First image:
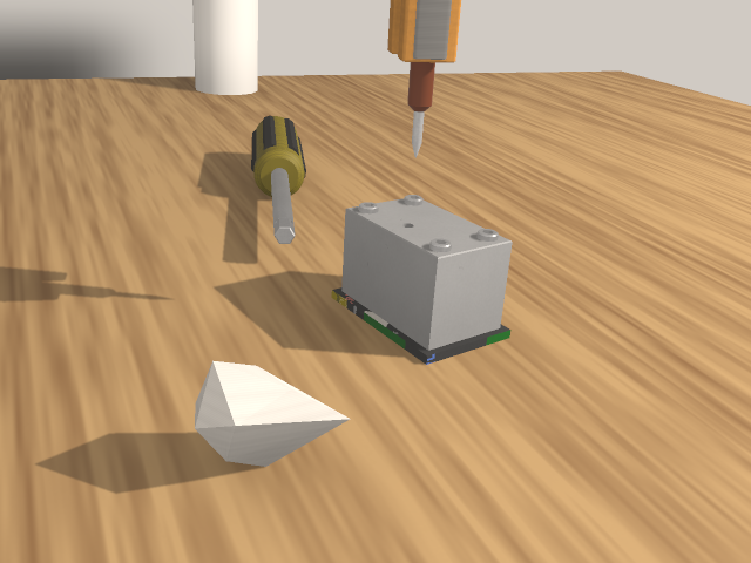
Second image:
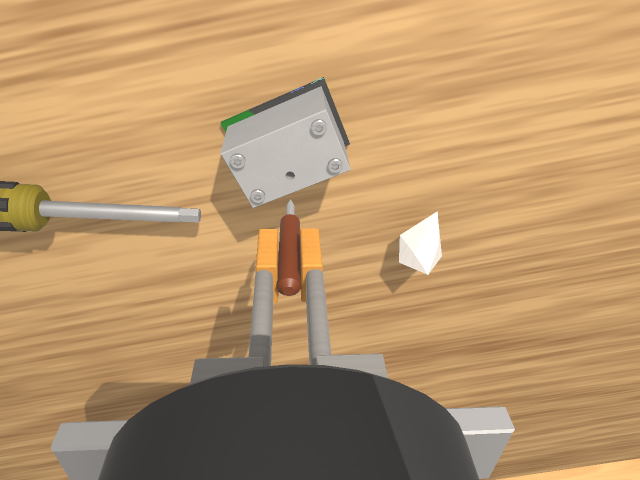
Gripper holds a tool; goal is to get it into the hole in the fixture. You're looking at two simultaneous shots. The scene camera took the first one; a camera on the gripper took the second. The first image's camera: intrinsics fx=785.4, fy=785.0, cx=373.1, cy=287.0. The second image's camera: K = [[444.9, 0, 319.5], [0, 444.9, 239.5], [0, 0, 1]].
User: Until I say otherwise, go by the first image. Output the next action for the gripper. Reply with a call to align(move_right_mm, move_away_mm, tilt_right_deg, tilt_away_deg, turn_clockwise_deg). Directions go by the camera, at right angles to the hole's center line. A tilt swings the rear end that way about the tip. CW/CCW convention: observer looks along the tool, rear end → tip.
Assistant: align(-0.8, -0.2, 0, -1, 0)

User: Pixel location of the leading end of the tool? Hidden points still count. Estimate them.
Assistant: x=415, y=157

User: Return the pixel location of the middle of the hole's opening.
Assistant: x=407, y=225

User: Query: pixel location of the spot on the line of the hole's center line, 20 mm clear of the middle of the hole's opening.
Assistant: x=412, y=164

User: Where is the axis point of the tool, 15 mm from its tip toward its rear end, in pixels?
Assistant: x=419, y=108

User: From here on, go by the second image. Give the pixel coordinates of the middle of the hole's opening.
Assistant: x=290, y=175

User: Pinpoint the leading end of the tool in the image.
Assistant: x=290, y=200

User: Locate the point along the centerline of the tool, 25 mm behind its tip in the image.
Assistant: x=289, y=236

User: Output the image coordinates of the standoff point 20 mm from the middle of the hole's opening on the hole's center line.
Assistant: x=290, y=199

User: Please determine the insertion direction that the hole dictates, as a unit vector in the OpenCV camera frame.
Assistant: [-0.06, -0.59, 0.81]

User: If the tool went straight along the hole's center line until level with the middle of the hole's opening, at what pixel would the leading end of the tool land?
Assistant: x=290, y=174

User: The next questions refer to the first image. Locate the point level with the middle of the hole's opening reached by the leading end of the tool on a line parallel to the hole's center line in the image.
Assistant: x=409, y=225

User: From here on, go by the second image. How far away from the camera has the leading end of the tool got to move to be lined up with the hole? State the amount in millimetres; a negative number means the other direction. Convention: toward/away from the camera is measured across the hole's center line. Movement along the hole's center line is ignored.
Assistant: 1
